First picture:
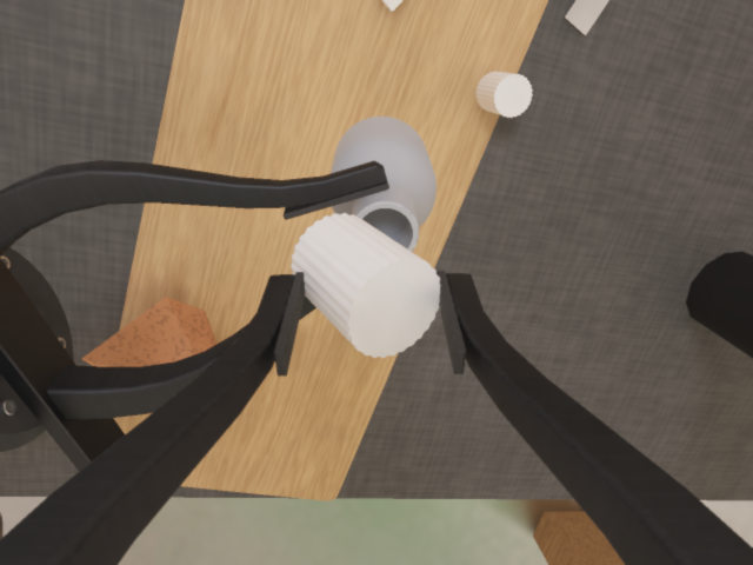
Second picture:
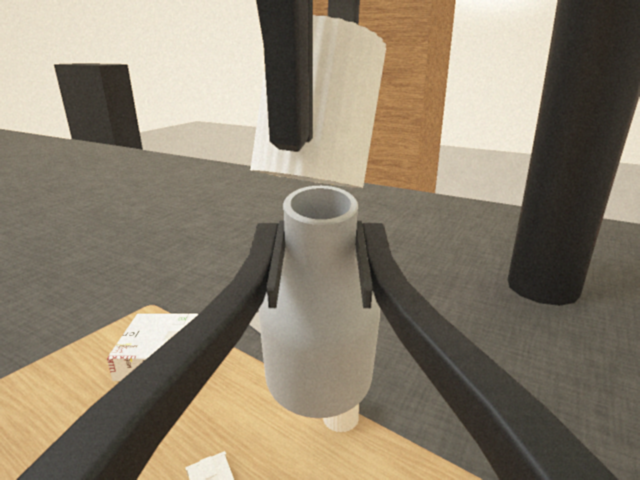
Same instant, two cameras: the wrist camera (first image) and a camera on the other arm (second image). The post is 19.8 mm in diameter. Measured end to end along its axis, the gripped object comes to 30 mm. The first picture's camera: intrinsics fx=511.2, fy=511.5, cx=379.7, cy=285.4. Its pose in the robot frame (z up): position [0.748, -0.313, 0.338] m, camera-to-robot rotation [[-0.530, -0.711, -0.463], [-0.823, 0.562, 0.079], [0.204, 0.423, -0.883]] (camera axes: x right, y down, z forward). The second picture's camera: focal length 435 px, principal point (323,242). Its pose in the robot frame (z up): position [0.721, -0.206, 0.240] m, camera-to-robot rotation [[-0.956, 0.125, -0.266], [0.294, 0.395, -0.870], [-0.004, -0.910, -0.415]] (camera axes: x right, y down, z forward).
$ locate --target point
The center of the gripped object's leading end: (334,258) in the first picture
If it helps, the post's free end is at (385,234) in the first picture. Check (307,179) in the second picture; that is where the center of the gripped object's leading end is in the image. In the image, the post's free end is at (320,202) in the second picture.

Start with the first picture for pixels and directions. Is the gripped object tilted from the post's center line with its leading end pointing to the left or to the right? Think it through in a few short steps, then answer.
Leading end at (334,258)
20 mm back along its center line: (374,290)
If it were straight, that would be at (329,296)
The difference has a component of 44.2 px to the right
At about 4.27 px/mm, that's 44.2 / 4.27 = 10.4 mm
Its tail end leans asin(10.4 / 20) = 31° that way, so its leading end points to the left
So: left

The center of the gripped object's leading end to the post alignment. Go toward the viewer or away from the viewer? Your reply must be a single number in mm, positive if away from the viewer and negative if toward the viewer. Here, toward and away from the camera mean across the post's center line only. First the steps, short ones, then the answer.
The first picture: leading end at (334,258), post at (385,234)
The second picture: leading end at (307,179), post at (320,202)
Let g be the gap along the axis, d the offset away from the first picture's camera, and s the offset to the right in the first picture
s ≈ -13.7 mm
In the first picture it looks 5.5 mm out along the axis: 0.41 g + 0.91 d + 0.1 s = 5.5
In the second picture it looks 5.2 mm out along the axis: 0.86 g - 0.16 d + 0.49 s = 5.2
Solving: g = 14.1 mm, d = 1.2 mm
So: -1.2
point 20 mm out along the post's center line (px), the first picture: (386,266)
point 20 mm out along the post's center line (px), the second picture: (321,130)
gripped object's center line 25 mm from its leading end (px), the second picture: (324,63)
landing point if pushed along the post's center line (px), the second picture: (307,231)
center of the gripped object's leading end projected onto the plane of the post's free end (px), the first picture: (337,236)
